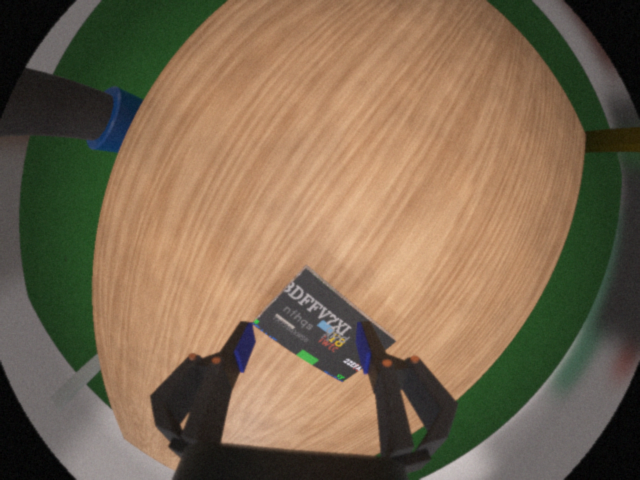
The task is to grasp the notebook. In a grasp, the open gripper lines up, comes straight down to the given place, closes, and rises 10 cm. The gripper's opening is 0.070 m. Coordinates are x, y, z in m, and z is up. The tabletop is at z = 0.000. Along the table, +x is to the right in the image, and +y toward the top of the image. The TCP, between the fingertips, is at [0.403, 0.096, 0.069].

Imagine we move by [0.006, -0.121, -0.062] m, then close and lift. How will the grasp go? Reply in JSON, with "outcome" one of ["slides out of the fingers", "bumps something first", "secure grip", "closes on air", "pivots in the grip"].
{"outcome": "bumps something first"}

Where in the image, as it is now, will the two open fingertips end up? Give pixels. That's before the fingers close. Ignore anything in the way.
[286, 379] and [344, 379]

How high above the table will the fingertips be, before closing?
0.006 m

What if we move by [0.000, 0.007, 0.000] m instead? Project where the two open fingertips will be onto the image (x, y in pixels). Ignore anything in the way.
[253, 324] and [357, 324]

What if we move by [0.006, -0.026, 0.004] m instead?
[266, 363] and [362, 363]

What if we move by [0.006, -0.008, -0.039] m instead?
[273, 314] and [354, 313]
